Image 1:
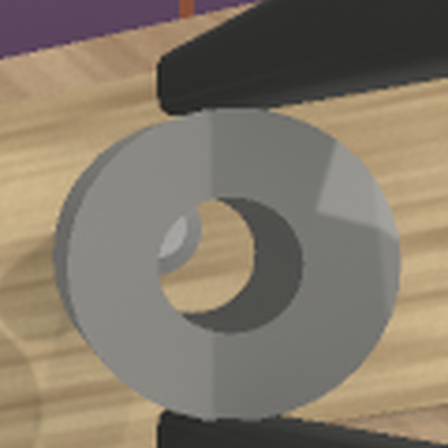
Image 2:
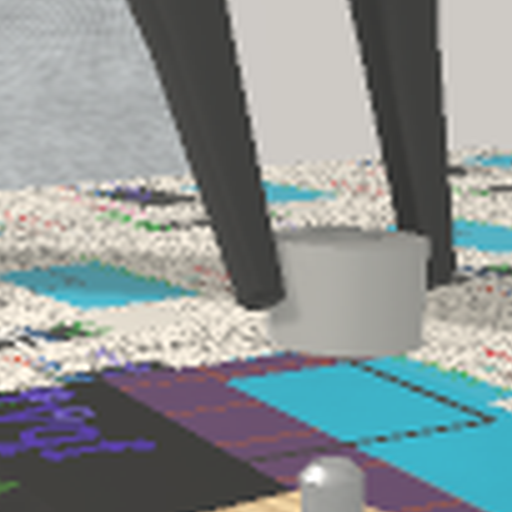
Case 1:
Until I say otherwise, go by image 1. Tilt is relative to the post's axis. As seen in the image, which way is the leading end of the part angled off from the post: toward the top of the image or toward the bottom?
top
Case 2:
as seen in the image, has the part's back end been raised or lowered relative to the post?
it's been lowered.
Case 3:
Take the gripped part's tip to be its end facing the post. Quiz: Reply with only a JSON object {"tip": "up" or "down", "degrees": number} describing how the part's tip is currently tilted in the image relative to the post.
{"tip": "up", "degrees": 4}
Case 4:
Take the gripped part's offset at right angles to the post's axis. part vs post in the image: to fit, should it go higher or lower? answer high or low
high
